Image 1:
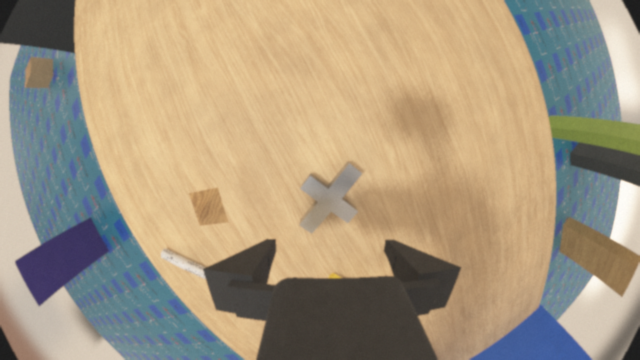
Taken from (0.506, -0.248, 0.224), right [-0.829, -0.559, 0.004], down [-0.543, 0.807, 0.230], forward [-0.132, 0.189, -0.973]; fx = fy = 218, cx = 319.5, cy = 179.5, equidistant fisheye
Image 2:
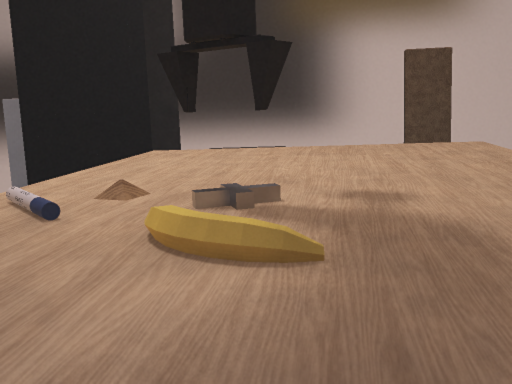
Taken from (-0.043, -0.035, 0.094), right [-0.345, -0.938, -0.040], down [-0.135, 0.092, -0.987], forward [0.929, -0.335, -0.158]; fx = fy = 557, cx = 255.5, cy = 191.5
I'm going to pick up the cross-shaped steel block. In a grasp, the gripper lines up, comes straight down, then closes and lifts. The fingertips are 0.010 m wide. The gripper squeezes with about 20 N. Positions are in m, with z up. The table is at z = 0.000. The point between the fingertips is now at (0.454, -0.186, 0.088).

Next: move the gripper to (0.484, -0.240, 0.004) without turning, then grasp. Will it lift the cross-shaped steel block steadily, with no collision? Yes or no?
No

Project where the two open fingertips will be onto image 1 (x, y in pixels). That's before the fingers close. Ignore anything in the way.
(293, 148) and (370, 149)
